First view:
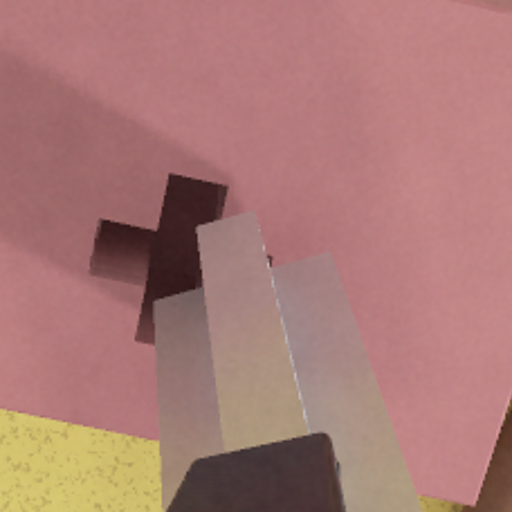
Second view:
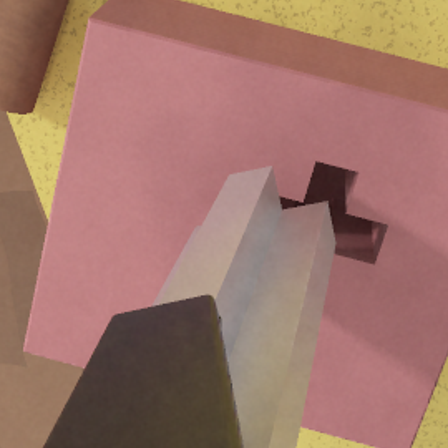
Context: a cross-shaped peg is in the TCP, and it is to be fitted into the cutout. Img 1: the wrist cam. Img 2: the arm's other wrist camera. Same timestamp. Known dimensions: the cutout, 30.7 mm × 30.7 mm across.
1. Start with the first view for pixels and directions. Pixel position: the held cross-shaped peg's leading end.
(248, 301)
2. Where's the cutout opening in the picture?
(180, 265)
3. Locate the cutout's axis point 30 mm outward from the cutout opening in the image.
(174, 324)
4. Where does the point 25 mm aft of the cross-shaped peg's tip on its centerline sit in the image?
(259, 357)
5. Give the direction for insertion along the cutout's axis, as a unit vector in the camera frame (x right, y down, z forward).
[0.02, -0.47, 0.88]
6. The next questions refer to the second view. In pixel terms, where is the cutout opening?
(318, 228)
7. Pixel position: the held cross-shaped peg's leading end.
(265, 233)
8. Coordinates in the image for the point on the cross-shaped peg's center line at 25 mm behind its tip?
(252, 269)
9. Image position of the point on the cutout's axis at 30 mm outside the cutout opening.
(316, 274)
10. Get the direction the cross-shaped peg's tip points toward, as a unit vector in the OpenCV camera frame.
[0.23, -0.42, 0.88]
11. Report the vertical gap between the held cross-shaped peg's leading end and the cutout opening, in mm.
11.9
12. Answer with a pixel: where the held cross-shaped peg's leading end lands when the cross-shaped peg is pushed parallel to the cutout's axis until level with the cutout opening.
(268, 216)
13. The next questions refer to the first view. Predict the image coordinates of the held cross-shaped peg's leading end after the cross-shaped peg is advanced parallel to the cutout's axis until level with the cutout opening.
(248, 278)
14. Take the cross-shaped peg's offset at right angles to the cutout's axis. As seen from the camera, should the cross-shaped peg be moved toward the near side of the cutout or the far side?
near
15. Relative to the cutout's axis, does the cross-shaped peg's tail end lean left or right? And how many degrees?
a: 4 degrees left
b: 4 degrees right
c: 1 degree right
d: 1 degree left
b
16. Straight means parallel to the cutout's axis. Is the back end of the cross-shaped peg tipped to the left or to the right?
right
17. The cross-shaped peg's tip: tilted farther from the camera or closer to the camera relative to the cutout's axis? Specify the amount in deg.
1 degree closer
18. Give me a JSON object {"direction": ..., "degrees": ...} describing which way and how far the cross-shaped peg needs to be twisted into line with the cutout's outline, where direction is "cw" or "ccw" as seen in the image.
{"direction": "cw", "degrees": 28}
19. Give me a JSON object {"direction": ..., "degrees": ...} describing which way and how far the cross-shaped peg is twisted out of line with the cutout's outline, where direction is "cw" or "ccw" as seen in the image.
{"direction": "ccw", "degrees": 28}
